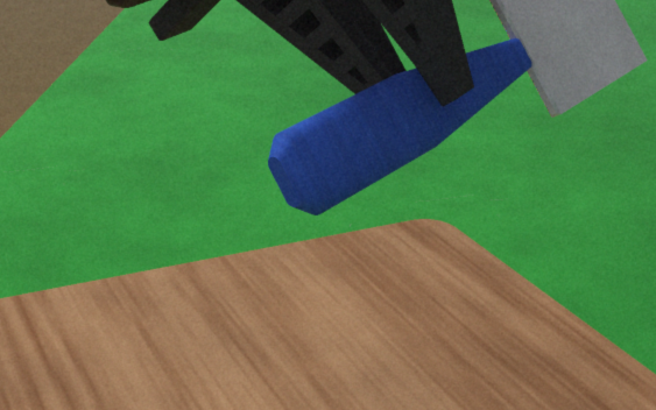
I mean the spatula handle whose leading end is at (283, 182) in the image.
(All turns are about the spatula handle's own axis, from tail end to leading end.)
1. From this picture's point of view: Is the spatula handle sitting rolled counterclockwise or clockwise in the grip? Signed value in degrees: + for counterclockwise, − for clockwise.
-8
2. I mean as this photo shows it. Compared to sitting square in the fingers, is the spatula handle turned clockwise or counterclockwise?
Clockwise
